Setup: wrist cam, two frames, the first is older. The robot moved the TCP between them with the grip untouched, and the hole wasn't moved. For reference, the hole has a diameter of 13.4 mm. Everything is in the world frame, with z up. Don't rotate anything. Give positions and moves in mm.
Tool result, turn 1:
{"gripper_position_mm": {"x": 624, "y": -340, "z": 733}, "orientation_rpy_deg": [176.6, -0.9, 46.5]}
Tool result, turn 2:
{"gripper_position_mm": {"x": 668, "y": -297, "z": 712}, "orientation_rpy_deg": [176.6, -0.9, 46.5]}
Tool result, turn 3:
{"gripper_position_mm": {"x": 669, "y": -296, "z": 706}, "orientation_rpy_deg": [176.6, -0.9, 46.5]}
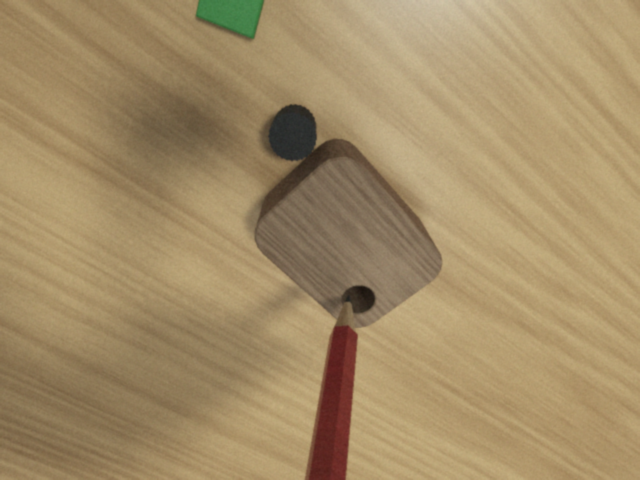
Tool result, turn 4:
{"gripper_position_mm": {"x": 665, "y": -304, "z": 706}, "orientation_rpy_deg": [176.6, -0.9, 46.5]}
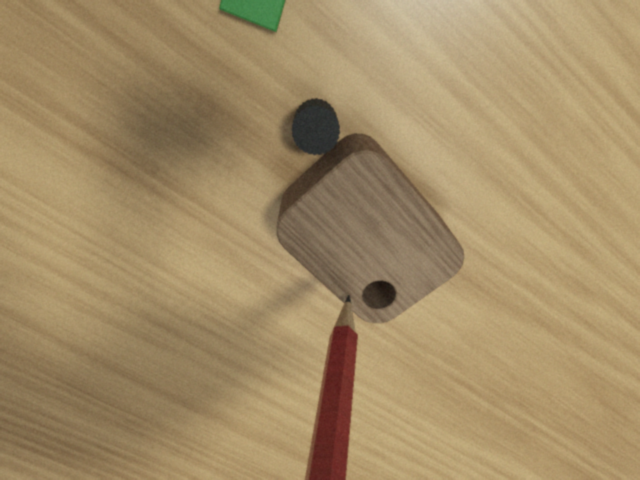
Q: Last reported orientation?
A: [176.6, -0.9, 46.5]

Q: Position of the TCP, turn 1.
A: {"x": 624, "y": -340, "z": 733}
